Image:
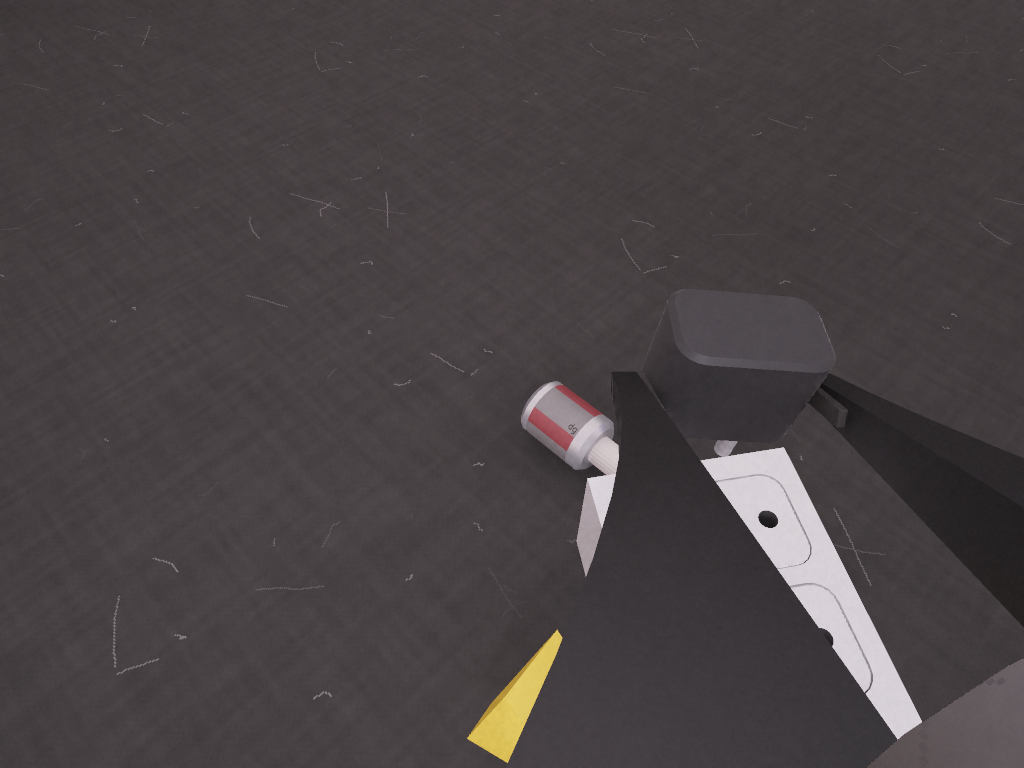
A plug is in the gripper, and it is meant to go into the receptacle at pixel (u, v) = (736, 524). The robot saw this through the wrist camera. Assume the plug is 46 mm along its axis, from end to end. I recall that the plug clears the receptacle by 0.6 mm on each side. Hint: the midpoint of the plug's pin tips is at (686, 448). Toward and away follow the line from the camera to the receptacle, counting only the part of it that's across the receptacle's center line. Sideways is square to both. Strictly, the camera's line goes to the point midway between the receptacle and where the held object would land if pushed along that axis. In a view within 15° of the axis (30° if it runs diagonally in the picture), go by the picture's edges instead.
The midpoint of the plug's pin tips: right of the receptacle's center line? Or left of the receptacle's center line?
left
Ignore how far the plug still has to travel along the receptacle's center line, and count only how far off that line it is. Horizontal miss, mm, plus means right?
-19.9 mm
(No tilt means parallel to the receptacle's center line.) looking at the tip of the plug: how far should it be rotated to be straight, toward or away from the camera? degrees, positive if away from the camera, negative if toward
+4°
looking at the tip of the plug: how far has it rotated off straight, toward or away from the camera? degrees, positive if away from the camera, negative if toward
-4°
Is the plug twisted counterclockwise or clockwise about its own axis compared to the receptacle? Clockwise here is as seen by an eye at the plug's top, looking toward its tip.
clockwise
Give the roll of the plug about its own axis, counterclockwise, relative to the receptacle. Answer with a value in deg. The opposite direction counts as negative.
-10
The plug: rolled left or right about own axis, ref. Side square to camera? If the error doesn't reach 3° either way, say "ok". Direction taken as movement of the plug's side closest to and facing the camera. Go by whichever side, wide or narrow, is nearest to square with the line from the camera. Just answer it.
right
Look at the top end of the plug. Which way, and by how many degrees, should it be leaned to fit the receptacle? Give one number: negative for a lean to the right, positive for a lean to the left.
+5°
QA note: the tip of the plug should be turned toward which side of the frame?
Right
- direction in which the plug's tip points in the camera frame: [-0.10, 0.63, 0.77]
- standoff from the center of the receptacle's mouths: 27.0 mm
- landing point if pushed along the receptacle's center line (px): (667, 499)
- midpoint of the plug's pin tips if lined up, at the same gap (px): (763, 474)
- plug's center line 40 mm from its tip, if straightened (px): (723, 346)
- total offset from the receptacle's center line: 20.0 mm
